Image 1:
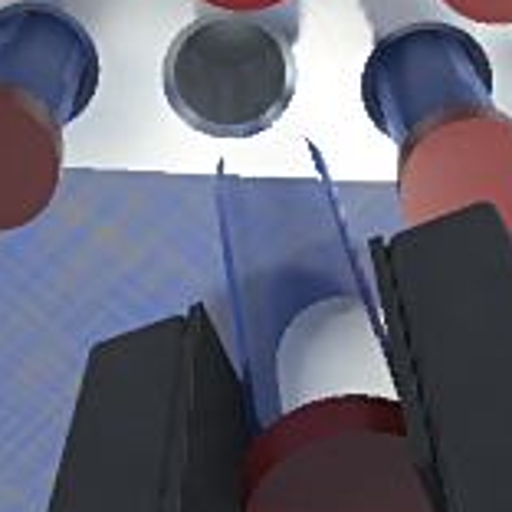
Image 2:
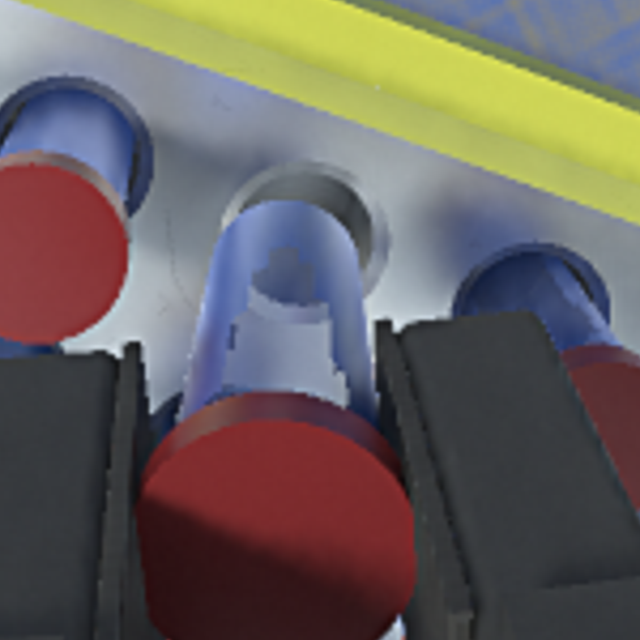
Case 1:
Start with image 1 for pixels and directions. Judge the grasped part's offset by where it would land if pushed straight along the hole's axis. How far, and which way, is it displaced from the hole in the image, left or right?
5 mm right
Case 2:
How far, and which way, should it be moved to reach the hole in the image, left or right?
5 mm left
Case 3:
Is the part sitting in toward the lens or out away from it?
out
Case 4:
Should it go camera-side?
Yes.
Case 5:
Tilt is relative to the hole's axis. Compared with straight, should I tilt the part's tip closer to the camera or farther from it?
Farther from the camera.
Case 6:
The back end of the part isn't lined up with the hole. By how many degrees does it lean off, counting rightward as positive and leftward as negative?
+4°
